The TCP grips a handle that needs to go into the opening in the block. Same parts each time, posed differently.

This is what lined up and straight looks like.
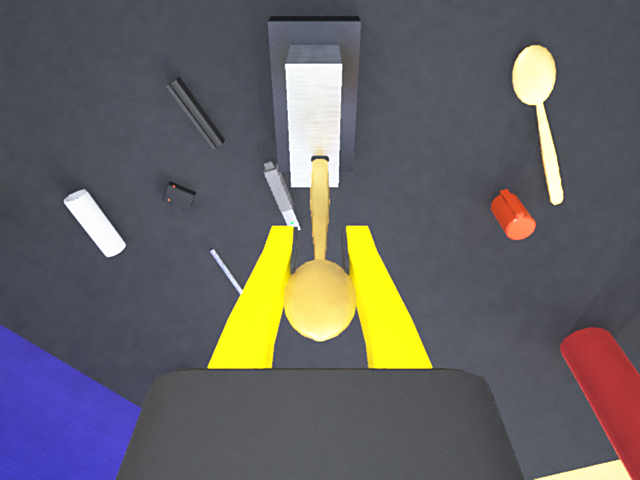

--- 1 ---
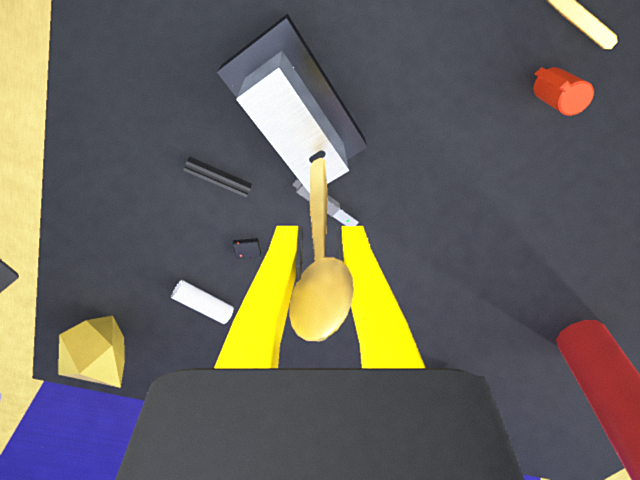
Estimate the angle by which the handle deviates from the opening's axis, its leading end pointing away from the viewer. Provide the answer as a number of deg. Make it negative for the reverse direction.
-1
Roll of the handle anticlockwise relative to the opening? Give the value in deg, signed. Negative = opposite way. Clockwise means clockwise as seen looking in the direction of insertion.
-5
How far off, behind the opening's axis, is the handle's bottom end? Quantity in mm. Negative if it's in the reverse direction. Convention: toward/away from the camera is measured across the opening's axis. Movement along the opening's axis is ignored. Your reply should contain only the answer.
0
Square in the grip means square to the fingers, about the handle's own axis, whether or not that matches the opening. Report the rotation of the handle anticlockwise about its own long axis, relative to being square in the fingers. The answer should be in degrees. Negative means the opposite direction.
29
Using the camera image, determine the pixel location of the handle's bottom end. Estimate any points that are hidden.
(317, 160)
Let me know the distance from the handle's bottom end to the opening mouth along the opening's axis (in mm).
6

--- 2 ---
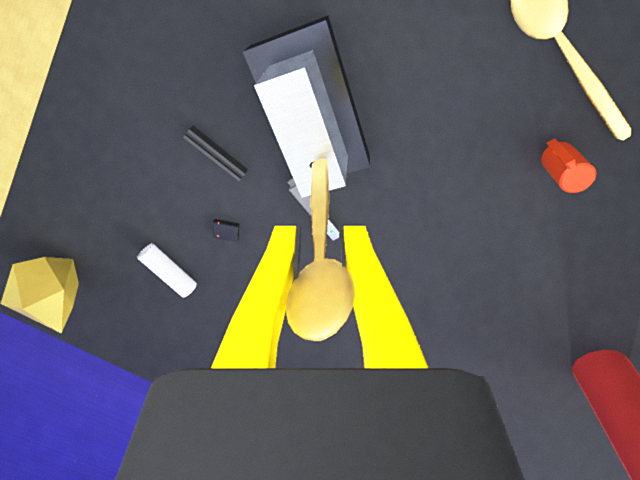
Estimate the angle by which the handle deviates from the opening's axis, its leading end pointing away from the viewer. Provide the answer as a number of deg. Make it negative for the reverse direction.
0
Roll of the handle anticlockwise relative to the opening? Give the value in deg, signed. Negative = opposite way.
0
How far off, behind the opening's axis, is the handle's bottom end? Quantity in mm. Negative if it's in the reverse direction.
-3
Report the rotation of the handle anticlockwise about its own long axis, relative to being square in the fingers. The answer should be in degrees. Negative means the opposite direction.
19
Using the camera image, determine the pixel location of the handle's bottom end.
(319, 160)
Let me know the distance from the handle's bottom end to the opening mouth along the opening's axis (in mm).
1
